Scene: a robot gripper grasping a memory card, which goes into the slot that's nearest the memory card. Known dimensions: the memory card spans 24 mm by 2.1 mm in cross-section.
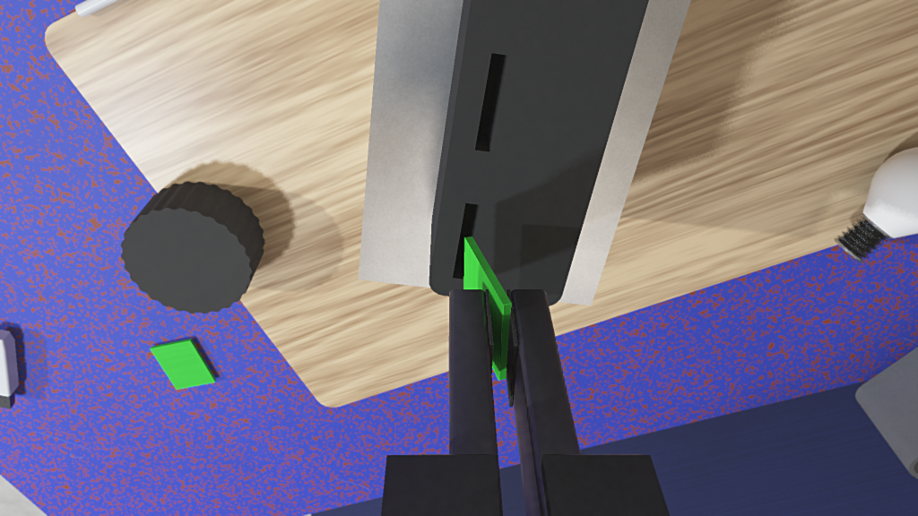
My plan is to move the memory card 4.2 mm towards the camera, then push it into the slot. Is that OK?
Not yet. Swing the memory card's tail end 15° left, pivoting on its leading end. Twist it 8° clockwise, as seen from its tail end. Then make that move, and guide it straight in.
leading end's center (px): (467, 273)
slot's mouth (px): (465, 242)
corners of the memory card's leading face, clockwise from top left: (464, 237), (472, 236), (470, 306), (463, 307)
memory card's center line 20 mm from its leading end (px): (489, 314)
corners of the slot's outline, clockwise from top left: (465, 203), (480, 204), (465, 279), (452, 277)
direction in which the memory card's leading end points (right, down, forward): [-0.27, -0.52, 0.81]
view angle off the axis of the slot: 32°
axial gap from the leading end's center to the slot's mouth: 9.6 mm
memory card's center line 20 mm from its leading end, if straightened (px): (469, 317)
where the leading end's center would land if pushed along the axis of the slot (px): (466, 254)
